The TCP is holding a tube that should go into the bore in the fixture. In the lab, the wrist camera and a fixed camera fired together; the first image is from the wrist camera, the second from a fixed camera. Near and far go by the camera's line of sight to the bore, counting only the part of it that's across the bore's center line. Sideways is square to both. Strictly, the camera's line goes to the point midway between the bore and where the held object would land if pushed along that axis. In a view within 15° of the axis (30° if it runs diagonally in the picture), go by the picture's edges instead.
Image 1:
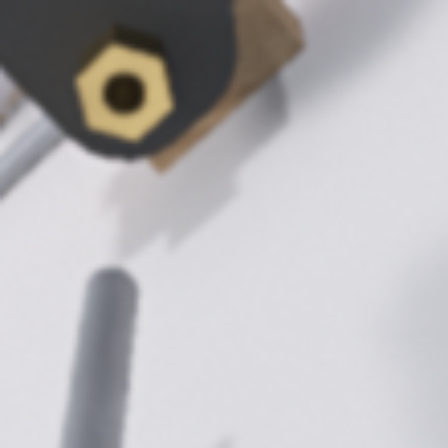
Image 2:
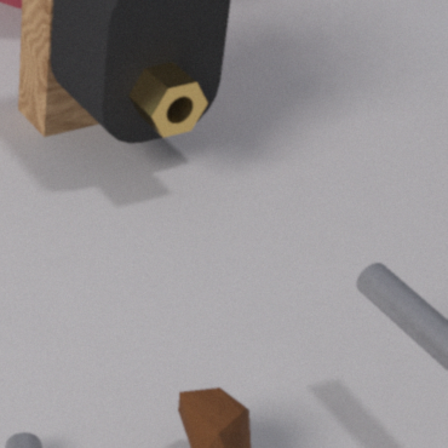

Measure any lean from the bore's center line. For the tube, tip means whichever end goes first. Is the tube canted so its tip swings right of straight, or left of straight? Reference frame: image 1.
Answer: Right
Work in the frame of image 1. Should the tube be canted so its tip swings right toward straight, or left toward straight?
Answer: Left
